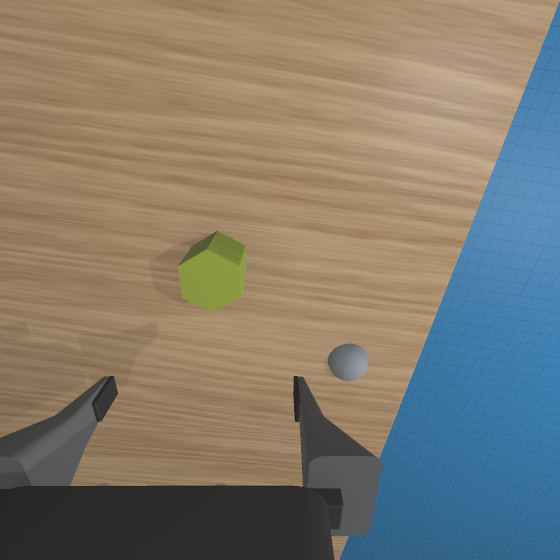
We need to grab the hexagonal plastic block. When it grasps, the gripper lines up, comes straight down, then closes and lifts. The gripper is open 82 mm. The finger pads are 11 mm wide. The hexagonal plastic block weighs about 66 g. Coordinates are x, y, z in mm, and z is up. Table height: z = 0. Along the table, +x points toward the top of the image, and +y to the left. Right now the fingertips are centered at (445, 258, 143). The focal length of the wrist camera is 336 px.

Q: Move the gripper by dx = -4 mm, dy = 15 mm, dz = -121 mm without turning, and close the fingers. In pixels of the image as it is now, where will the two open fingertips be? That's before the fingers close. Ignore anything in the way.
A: (165, 281) and (268, 282)

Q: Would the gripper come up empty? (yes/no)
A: no

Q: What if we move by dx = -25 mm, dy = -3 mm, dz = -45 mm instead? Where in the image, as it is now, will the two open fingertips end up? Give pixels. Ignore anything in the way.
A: (162, 364) and (295, 364)

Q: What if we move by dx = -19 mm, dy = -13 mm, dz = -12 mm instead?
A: (159, 396) and (316, 396)

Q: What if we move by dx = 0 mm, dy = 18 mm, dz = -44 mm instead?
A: (117, 331) and (259, 332)

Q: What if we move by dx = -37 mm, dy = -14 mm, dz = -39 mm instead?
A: (179, 387) and (312, 387)

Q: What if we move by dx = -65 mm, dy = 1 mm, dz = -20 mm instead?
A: (151, 445) and (289, 445)

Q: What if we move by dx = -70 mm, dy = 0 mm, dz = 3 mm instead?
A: (140, 487) and (291, 487)

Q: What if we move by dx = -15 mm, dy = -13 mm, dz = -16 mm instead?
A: (159, 385) and (315, 385)

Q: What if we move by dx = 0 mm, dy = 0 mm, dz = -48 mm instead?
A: (151, 327) and (289, 328)
